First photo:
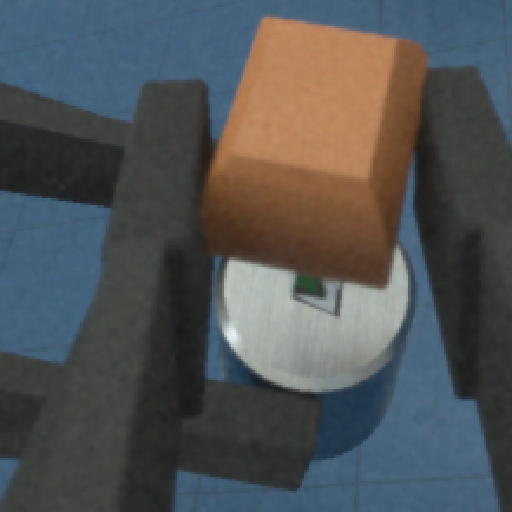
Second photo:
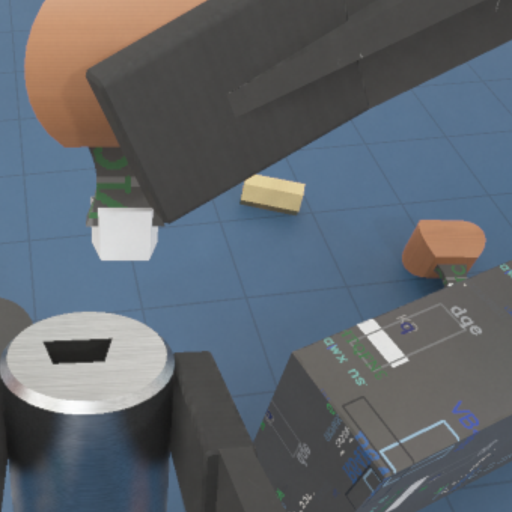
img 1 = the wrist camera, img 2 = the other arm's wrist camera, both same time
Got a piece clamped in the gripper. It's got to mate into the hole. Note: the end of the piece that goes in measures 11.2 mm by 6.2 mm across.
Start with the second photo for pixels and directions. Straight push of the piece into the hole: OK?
Not yet. Tilt the piece's back end 2° farther from the camera, pivoting on its leading end. Turn it 4° counterclockwise, as seen from its back end. Move the piece 8.2 mm left and 0.7 mm closer to the camera. Then push it straight in.
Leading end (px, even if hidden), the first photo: (319,270)
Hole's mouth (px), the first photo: (320,273)
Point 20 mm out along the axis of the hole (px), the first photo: (325,211)
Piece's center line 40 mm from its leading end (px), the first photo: (318,102)
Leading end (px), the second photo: (124,252)
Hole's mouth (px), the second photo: (78,351)
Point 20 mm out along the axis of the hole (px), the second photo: (75,248)
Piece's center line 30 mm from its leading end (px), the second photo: (126,66)
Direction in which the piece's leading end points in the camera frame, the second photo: [0.01, 0.88, 0.48]
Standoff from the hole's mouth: 18.9 mm
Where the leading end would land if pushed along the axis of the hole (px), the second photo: (124,348)
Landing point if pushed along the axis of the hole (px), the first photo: (314,326)
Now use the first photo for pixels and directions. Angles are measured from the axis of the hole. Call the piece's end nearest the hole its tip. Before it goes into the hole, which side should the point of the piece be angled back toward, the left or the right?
It should be angled back toward the left.
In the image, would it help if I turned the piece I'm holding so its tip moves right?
No
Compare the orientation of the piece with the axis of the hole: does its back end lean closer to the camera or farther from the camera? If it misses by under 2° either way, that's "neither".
neither
